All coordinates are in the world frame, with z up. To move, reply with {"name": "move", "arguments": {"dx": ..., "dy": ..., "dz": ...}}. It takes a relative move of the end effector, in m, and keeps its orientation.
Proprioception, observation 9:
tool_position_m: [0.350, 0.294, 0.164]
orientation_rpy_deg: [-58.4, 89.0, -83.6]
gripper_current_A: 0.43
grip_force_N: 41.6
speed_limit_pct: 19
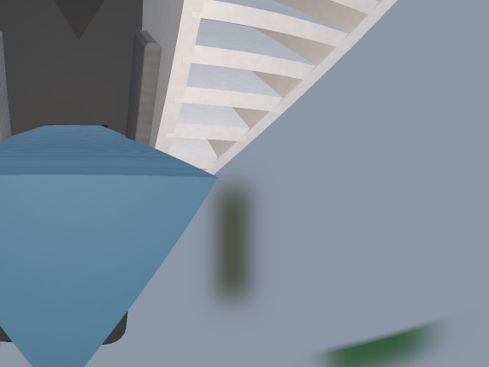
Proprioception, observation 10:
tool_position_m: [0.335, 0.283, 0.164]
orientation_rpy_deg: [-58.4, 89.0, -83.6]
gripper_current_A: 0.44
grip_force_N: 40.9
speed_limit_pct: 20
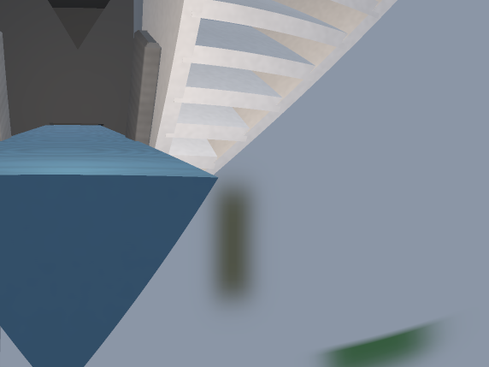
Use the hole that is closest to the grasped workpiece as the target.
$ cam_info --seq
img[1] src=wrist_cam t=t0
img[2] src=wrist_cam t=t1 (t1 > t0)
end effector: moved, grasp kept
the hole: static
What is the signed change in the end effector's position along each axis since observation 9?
[-0.015, -0.011, 0.000]
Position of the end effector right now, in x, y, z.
[0.335, 0.283, 0.164]
